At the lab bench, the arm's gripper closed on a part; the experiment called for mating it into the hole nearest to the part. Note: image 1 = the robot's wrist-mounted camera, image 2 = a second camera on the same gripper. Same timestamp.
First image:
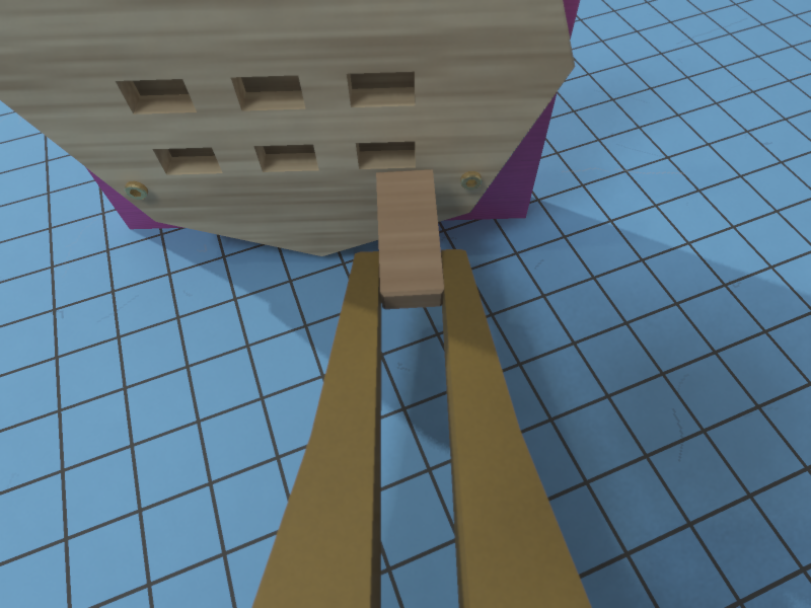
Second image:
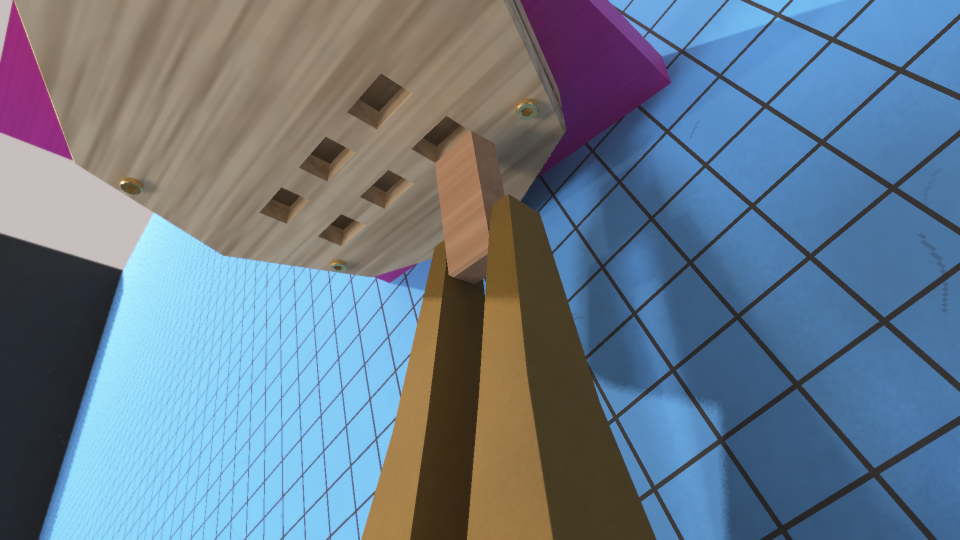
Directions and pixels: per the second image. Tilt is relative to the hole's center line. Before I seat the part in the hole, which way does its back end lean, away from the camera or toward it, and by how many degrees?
Away from the camera, by 2 degrees.

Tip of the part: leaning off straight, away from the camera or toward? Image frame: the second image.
Toward

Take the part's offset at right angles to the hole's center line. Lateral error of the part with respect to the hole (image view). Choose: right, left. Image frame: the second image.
Right

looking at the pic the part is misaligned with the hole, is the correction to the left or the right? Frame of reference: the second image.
to the left

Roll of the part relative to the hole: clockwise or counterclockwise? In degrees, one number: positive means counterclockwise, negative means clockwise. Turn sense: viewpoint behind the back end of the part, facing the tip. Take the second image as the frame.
0

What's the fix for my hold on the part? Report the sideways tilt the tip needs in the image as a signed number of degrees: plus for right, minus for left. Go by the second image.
6°

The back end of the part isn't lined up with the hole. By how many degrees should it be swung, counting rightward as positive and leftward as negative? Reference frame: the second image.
-6°

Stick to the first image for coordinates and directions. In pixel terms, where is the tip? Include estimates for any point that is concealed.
[404, 179]

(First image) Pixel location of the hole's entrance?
[386, 155]

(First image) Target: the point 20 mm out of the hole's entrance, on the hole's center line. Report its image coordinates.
[386, 233]

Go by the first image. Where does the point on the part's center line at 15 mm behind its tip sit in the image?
[408, 242]

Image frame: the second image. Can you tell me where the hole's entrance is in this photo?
[441, 141]

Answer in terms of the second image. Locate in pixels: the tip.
[463, 151]

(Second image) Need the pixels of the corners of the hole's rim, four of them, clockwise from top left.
[410, 148], [446, 115], [472, 132], [436, 163]

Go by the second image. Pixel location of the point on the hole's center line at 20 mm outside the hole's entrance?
[441, 218]

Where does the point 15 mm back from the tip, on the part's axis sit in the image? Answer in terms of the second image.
[473, 211]

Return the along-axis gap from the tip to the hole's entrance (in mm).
3.8

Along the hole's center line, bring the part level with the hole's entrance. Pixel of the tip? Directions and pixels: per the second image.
[463, 138]

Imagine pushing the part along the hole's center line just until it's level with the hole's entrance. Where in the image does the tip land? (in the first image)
[404, 166]
